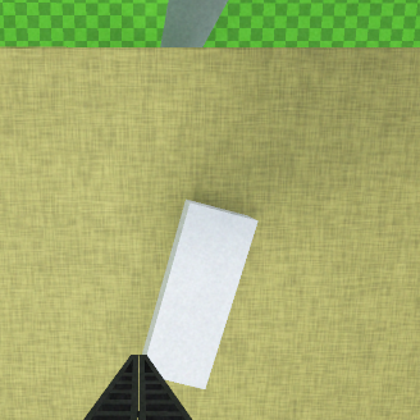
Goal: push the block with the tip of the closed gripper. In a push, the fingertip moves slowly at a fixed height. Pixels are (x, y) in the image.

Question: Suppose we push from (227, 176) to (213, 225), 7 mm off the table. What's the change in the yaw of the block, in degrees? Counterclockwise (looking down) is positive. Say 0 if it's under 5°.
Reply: 0
